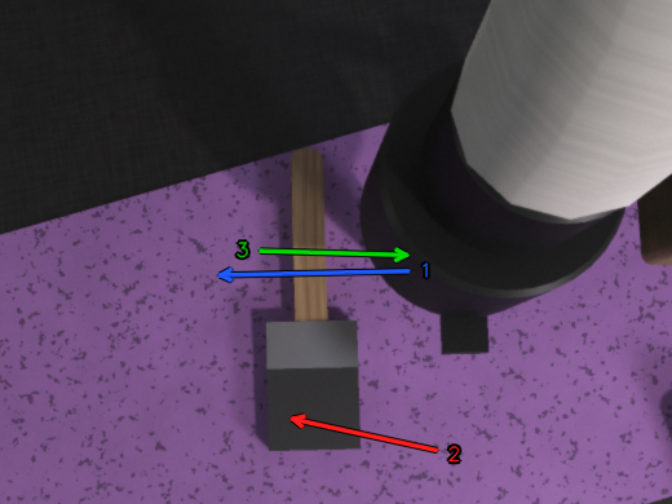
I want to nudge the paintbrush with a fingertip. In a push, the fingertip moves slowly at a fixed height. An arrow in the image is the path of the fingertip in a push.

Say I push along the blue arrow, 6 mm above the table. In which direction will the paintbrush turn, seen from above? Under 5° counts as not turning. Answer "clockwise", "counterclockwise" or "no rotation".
counterclockwise
